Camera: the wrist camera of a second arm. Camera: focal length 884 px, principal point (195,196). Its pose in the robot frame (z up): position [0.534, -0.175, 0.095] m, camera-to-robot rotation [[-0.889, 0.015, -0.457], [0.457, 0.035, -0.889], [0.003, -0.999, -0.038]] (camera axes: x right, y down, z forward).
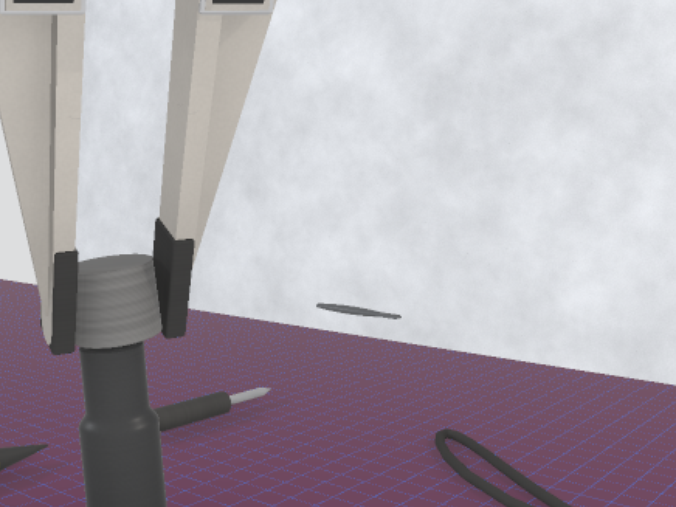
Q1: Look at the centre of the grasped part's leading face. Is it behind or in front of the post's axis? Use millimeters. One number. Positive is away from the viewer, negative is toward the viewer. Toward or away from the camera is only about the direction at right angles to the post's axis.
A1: -0.4

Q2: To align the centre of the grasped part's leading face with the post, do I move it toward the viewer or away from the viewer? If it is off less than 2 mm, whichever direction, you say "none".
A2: none

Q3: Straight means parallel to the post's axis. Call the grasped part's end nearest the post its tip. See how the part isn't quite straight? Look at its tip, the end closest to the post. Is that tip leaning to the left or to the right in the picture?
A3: Right

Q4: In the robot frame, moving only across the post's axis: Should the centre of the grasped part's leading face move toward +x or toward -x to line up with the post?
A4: +x

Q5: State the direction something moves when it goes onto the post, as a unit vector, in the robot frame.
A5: [-0.10, 0.00, -1.00]

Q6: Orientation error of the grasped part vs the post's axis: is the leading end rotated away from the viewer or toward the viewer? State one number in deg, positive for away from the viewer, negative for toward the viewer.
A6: 2

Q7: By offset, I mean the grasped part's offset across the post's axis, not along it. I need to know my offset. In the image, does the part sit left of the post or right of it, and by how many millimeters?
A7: Right of it, 1.8 mm

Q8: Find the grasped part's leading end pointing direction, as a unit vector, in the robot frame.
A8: [-0.15, -0.01, -0.99]
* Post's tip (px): (111,343)
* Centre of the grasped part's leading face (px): (117,334)
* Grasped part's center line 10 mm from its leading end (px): (112,295)
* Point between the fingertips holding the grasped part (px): (113,331)
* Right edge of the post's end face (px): (143,340)
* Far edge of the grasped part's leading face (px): (116,323)
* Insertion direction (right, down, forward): [0.09, 0.99, 0.08]
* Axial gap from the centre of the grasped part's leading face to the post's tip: 2.1 mm
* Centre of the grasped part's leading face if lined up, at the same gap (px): (110,335)
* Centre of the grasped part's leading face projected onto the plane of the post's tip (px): (118,343)
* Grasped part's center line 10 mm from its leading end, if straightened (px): (114,295)
